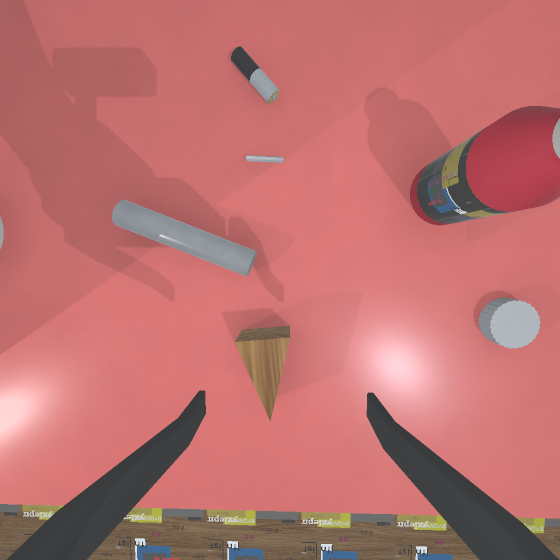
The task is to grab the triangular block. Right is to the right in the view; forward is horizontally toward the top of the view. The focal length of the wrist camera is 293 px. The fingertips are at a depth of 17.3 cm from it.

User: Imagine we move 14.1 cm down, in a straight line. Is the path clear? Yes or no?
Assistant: No

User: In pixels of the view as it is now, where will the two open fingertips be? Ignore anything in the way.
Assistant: [241, 337] and [330, 337]
